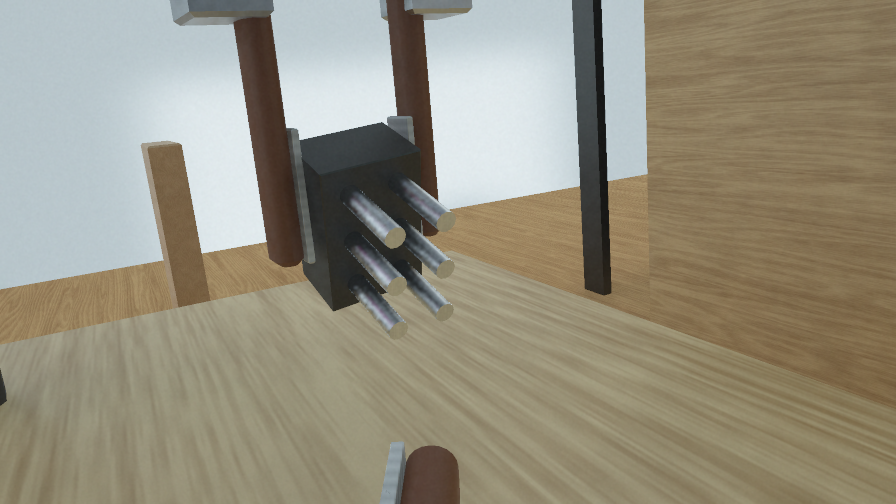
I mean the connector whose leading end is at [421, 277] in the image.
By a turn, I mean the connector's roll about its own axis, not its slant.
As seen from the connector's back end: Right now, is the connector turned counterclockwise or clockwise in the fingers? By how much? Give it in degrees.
Clockwise, 6 degrees
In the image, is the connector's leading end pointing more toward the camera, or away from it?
Toward
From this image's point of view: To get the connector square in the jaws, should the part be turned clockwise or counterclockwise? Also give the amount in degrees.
Clockwise, 6 degrees
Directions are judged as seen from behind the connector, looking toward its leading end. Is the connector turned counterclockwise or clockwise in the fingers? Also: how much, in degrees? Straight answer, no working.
Clockwise, 6 degrees
